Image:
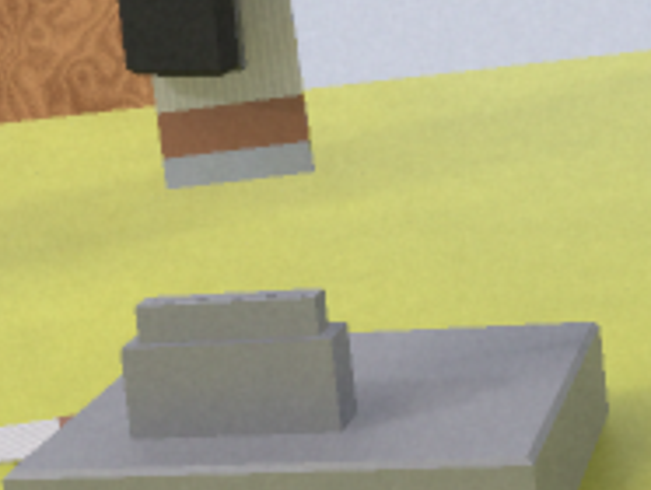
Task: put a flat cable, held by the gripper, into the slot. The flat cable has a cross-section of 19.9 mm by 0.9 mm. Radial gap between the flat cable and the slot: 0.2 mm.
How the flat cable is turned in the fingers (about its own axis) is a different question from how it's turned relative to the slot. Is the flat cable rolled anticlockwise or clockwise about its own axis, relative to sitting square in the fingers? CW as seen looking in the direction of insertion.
Anticlockwise

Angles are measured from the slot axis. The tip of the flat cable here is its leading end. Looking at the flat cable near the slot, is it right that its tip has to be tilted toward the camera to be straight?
No

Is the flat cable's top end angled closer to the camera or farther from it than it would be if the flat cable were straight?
It's angled farther from the camera.

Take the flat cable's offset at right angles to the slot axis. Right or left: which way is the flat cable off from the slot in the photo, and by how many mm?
Right, 3.2 mm

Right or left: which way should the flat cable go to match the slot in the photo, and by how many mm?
Left, 3.2 mm

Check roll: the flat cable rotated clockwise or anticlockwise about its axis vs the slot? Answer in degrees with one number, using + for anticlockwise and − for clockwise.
0
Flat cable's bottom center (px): [240, 180]
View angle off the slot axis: 78°
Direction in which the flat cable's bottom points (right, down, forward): [0.13, 0.99, -0.06]
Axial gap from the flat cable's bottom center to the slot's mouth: 1.51 cm
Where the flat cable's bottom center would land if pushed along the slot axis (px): [253, 295]
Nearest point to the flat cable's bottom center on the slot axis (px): [215, 182]
